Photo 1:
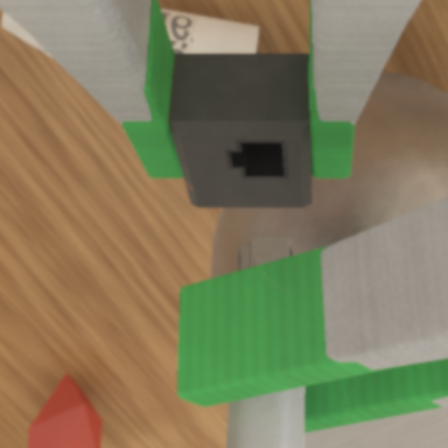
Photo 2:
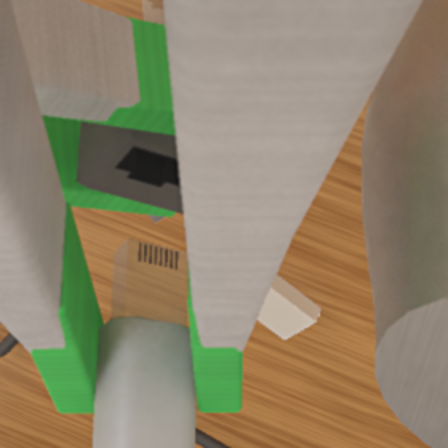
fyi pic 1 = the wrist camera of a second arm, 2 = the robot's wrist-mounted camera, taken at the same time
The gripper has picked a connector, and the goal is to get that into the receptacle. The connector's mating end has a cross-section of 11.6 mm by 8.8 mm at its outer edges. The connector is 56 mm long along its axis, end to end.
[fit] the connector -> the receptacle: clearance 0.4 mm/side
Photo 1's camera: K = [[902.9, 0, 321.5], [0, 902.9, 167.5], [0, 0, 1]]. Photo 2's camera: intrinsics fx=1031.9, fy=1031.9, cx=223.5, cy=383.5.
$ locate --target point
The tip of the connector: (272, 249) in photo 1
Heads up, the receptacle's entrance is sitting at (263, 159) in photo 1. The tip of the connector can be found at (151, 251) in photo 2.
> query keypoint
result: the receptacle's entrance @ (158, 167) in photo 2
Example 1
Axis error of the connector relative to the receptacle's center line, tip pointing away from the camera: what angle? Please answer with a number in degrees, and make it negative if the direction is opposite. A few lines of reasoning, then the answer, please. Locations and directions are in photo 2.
Tip at (151, 251)
30 mm back along its center line: (145, 413)
If it were straight, that would be at (143, 413)
The difference has a component of 0.3 px away from the camera
At about 1.71 px/mm, that's 0.3 / 1.71 = 0.2 mm
Its rear end leans asin(0.2 / 30) = 0° that way
So: 0
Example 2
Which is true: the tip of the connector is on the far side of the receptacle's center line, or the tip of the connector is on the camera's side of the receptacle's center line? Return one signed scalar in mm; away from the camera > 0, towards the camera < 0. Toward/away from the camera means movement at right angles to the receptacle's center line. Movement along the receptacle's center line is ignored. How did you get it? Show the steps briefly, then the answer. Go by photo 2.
Photo 2: tip at (151, 251), receptacle at (158, 167)
Photo 1: tip at (272, 249), receptacle at (263, 159)
Let g be the gap along the axis, d the offset away from photo 2's camera, and s the offset to the right in photo 2
s ≈ -0.5 mm
In photo 2 it looks 14.8 mm out along the axis: 0.86 g + 0.5 d = 14.8
In photo 1 it looks 2.1 mm across the axis (right is positive): -0.88 d + 0.47 s = 2.1
Solving: g = 18.8 mm, d = -2.7 mm
So: -2.7
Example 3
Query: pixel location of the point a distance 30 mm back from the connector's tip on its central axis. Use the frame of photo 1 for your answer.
(266, 425)
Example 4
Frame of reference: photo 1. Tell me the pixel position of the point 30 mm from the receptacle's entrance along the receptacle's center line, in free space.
(257, 314)
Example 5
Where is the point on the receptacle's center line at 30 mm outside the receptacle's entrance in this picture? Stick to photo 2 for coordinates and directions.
(151, 316)
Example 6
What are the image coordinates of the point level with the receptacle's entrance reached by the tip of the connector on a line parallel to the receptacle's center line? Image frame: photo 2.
(155, 159)
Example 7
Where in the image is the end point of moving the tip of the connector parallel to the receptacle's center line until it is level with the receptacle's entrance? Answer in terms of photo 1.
(274, 155)
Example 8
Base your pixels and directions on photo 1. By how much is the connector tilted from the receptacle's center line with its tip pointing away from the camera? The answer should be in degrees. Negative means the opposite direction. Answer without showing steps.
-1
